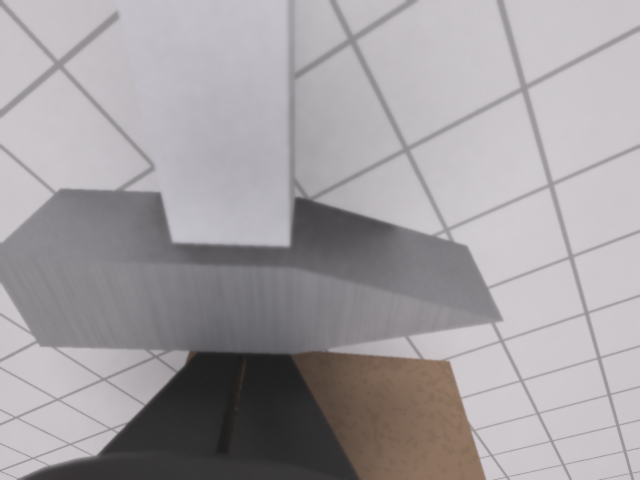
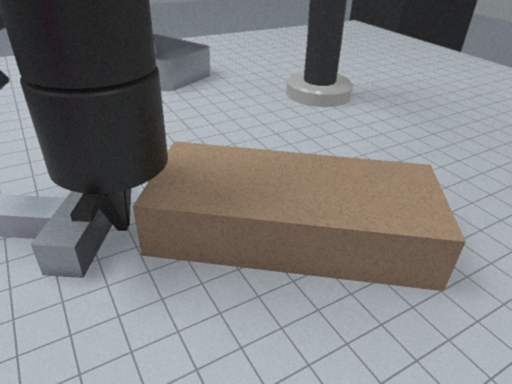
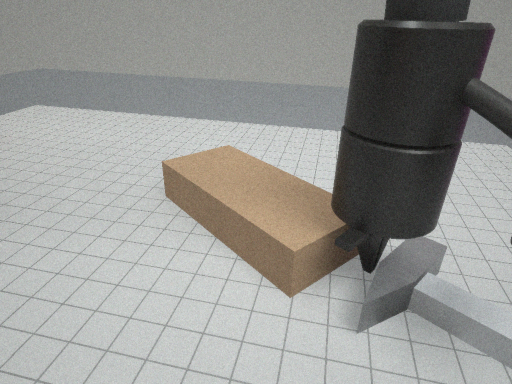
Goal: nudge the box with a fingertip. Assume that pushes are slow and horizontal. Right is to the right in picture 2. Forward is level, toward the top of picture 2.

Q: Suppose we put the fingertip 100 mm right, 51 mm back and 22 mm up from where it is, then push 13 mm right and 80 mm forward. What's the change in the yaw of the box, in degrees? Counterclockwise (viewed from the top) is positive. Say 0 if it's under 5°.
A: -30
